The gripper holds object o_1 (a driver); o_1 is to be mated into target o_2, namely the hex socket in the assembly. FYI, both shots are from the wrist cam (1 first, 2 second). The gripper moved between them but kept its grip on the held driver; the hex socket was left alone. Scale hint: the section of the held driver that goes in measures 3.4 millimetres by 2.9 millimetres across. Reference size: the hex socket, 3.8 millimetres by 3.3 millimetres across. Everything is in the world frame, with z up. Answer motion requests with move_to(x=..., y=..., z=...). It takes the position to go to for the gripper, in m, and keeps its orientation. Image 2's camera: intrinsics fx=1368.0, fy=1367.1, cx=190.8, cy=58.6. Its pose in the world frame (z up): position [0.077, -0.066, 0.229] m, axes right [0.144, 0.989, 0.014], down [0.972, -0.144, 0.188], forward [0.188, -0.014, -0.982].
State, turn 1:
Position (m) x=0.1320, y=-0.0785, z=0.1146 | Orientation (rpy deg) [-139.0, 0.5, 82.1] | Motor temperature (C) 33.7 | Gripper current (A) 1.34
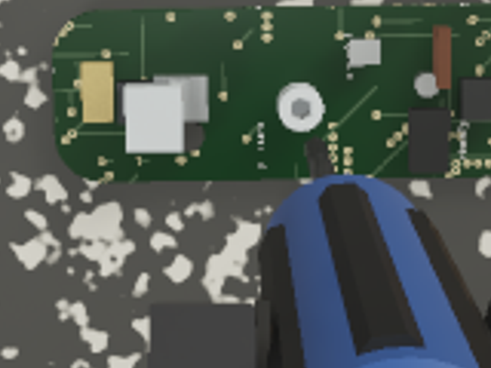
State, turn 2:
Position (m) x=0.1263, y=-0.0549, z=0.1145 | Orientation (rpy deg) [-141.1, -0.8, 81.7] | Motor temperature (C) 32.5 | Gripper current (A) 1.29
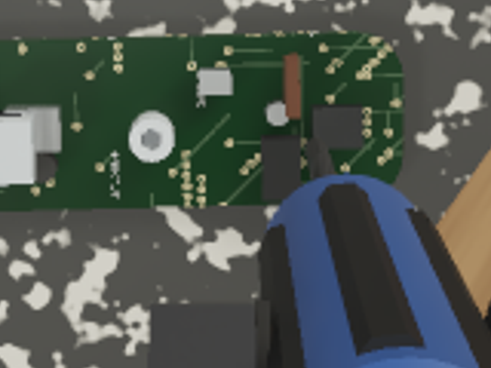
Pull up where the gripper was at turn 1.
x=0.1320, y=-0.0785, z=0.1146
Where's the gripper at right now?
x=0.1263, y=-0.0549, z=0.1145
